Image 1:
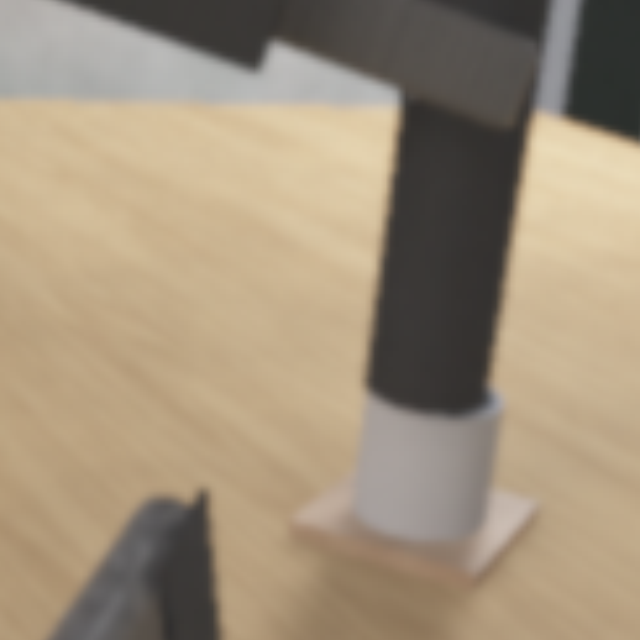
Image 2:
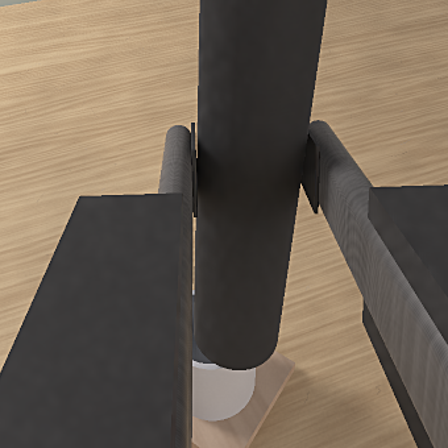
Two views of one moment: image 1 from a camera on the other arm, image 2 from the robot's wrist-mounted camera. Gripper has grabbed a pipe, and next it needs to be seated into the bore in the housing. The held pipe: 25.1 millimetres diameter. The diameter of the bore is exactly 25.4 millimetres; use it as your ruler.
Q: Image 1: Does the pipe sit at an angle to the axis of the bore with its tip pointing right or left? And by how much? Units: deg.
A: Left, 1°

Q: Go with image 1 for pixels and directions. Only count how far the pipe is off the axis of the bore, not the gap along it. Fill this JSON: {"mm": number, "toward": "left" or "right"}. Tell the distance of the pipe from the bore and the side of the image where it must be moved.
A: {"mm": 2, "toward": "right"}

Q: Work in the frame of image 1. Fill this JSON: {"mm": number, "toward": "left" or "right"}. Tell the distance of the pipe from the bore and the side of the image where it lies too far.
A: {"mm": 2, "toward": "left"}

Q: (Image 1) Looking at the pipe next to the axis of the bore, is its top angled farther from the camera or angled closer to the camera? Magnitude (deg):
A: Closer, 3°

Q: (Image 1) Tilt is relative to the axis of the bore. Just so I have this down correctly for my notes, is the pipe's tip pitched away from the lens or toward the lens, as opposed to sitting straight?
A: Away

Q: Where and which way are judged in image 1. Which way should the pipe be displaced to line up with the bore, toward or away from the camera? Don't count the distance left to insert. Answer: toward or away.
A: away
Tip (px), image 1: (425, 388)
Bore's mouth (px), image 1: (435, 392)
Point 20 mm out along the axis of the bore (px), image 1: (448, 299)
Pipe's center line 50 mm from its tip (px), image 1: (461, 142)
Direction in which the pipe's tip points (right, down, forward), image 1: [-0.14, 0.91, 0.38]
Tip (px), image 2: (235, 330)
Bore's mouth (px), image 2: (210, 325)
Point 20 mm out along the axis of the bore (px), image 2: (208, 281)
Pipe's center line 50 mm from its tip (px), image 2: (245, 204)
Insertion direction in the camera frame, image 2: [0.05, 0.86, 0.51]
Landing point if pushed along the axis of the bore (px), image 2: (235, 337)
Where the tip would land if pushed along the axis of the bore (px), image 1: (423, 405)
